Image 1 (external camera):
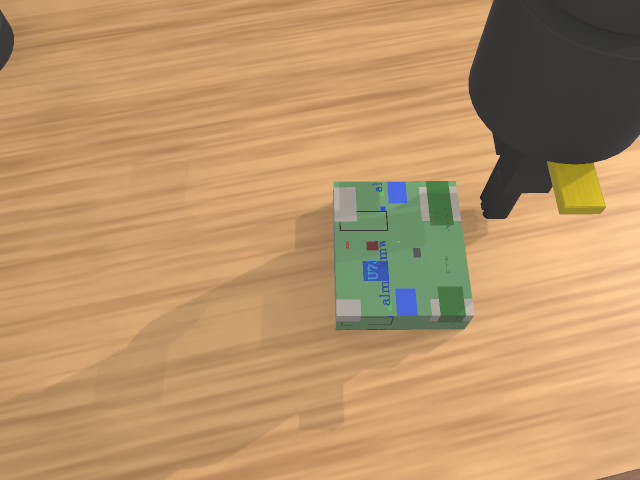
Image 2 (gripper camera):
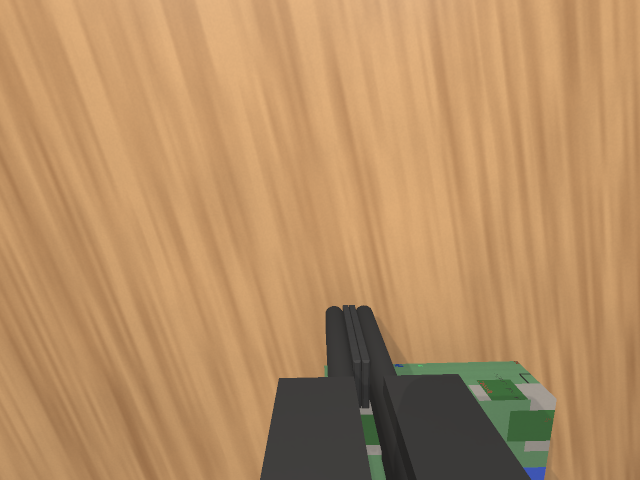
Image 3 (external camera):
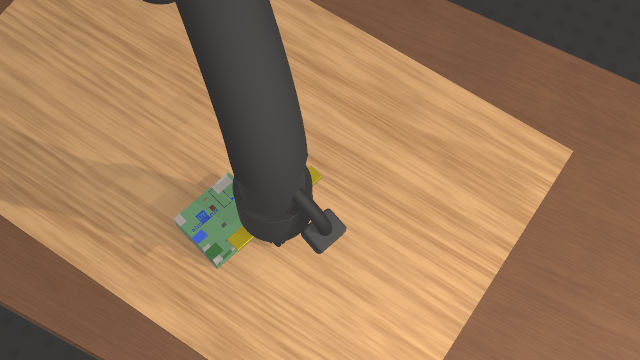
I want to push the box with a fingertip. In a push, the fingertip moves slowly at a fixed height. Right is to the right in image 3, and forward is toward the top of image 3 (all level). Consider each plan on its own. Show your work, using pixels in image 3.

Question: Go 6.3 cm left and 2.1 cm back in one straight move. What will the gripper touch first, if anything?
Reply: Path of the gripper's tip: [279, 238] to [220, 257]
Height above the table: 0.9 cm to 0.9 cm
After 3.8 cm, a finger hits the box at [237, 247].
Answer: The box

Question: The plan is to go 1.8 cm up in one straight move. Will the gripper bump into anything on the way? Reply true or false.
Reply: Path of the gripper's tip: [279, 238] to [279, 233]
Height above the table: 0.9 cm to 2.7 cm
Nothing is in the way.
Answer: false
